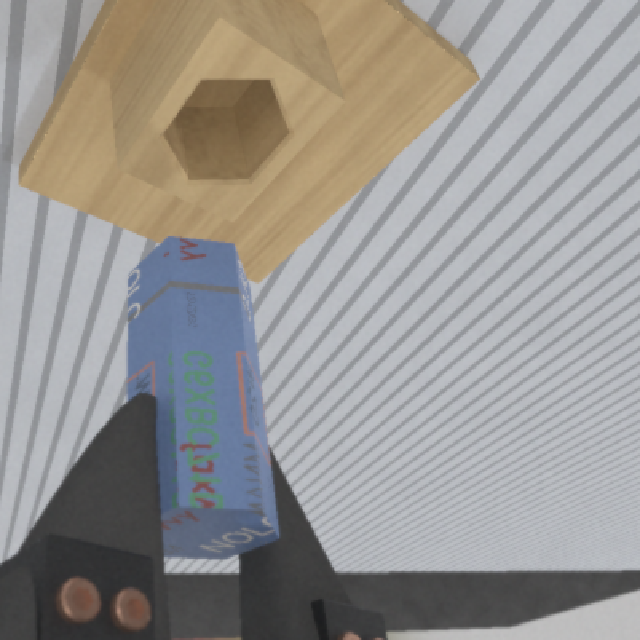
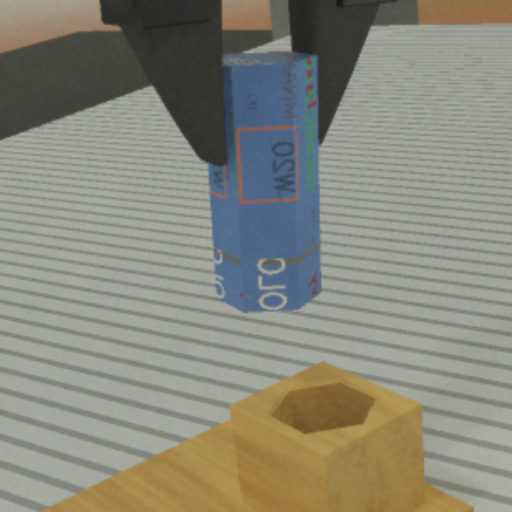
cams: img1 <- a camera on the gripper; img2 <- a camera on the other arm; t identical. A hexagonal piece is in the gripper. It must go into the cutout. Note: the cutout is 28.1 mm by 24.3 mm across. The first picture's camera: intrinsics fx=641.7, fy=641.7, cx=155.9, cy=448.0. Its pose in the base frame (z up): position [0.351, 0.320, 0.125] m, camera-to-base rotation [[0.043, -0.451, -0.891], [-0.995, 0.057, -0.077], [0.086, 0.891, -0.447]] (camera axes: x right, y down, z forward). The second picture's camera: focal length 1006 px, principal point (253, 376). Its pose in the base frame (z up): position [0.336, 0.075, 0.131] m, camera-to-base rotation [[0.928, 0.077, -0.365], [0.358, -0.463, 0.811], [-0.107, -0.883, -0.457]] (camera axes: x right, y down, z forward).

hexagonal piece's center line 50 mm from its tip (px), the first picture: (201, 485)
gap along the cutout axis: 26.0 mm
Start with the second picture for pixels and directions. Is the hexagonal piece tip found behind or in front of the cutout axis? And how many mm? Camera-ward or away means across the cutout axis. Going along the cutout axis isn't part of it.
behind, 14.8 mm
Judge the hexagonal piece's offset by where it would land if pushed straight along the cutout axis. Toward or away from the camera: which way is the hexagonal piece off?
Away from the camera
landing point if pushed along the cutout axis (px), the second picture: (278, 382)
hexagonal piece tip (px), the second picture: (269, 295)
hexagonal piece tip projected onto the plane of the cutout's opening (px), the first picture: (177, 196)
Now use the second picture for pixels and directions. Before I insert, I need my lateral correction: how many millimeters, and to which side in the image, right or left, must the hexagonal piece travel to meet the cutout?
11.4 mm, right
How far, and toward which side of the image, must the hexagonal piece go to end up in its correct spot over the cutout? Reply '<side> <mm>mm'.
right 11.4mm
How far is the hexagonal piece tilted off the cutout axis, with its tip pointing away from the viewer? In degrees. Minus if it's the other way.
-3
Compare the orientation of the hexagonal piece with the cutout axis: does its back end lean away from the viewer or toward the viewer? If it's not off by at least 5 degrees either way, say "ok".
ok
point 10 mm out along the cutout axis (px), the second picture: (320, 370)
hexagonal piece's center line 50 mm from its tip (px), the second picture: (260, 100)
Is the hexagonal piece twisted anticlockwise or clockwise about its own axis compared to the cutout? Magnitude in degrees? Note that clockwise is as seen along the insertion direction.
clockwise, 6 degrees
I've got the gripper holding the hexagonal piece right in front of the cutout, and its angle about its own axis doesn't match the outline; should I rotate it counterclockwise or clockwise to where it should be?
Rotate it 6° counterclockwise.
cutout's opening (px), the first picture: (227, 136)
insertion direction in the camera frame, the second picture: [0.11, 0.88, 0.46]
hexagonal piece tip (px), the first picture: (189, 280)
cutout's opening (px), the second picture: (323, 404)
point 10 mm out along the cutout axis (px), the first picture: (233, 168)
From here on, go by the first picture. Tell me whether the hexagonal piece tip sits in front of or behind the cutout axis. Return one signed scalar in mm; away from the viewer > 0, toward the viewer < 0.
13.3
